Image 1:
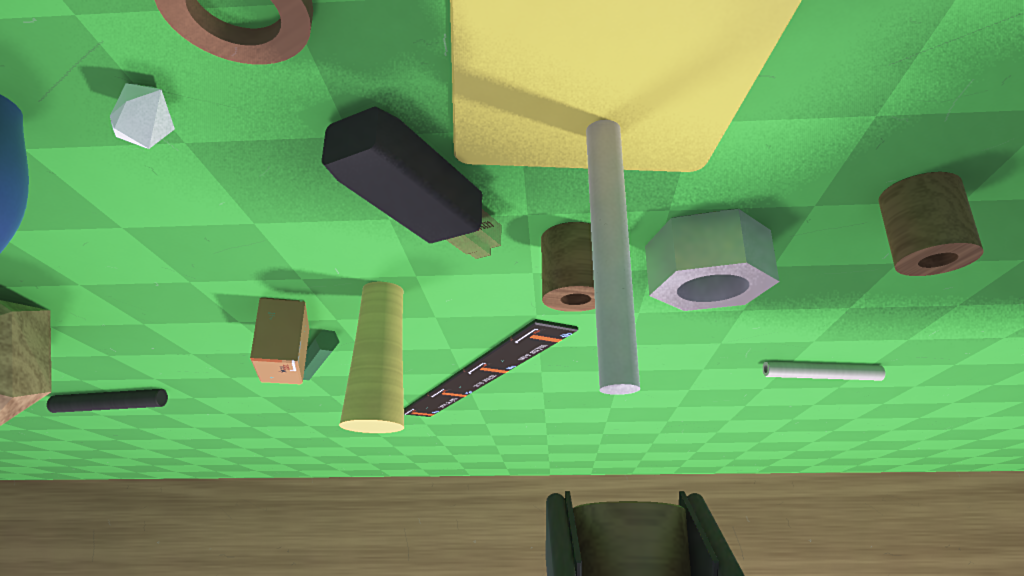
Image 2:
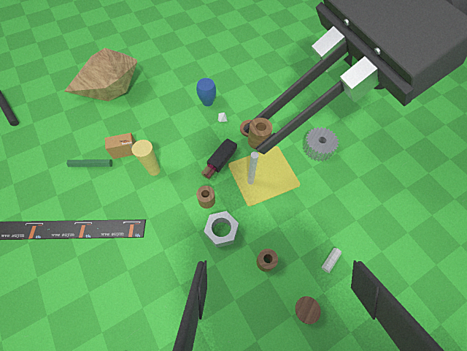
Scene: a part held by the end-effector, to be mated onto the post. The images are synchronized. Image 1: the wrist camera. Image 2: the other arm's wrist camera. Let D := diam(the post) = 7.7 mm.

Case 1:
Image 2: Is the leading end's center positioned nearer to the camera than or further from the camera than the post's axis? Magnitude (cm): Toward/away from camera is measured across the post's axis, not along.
0.1 cm further
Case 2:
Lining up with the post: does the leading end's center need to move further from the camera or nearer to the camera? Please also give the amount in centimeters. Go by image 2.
0.1 cm nearer
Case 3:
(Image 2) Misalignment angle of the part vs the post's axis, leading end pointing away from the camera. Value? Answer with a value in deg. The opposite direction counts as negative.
-2
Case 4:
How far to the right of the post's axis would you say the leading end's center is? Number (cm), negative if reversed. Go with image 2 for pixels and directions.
0.1
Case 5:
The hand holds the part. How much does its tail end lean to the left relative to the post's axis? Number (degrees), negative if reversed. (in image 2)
-1
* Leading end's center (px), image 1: (627, 508)
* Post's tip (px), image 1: (619, 389)
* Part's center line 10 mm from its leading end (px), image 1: (631, 570)
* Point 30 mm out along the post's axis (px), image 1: (630, 558)
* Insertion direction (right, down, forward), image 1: [0.00, -0.92, 0.39]
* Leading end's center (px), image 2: (258, 141)
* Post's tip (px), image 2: (254, 155)
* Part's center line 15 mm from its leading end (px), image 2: (260, 130)
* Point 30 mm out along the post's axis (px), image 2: (257, 137)
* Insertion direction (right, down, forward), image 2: [-0.02, 0.44, 0.90]
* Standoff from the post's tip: 2.2 cm
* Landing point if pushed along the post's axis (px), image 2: (256, 154)
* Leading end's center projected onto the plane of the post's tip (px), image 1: (620, 386)
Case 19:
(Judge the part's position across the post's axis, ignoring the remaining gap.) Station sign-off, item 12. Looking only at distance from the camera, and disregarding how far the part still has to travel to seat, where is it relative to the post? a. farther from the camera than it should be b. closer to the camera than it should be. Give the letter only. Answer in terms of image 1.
b
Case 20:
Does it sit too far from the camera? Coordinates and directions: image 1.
No.
